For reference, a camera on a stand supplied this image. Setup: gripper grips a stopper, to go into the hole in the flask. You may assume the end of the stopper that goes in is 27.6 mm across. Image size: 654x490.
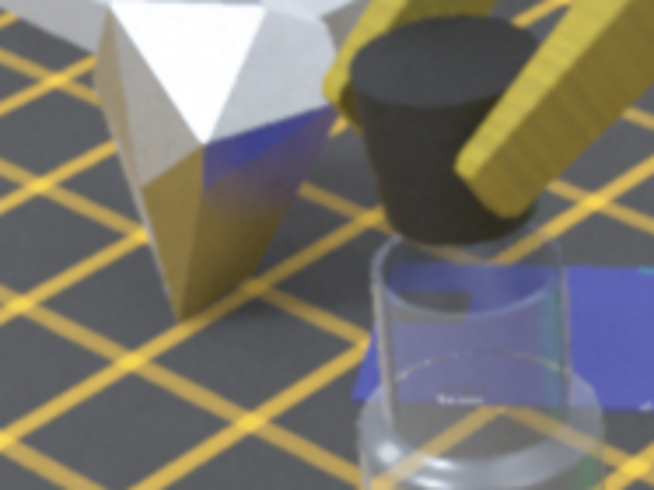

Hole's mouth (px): (468,264)
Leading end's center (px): (462,206)
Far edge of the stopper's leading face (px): (460,167)
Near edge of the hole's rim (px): (472,313)
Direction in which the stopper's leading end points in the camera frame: [0.08, 0.83, 0.55]
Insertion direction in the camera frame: [0.04, 0.83, 0.56]
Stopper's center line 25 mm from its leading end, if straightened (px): (452,64)
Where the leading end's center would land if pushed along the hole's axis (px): (467,272)
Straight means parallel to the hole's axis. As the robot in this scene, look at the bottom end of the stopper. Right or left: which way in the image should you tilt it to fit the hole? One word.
left
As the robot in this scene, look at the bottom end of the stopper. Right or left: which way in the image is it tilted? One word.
right
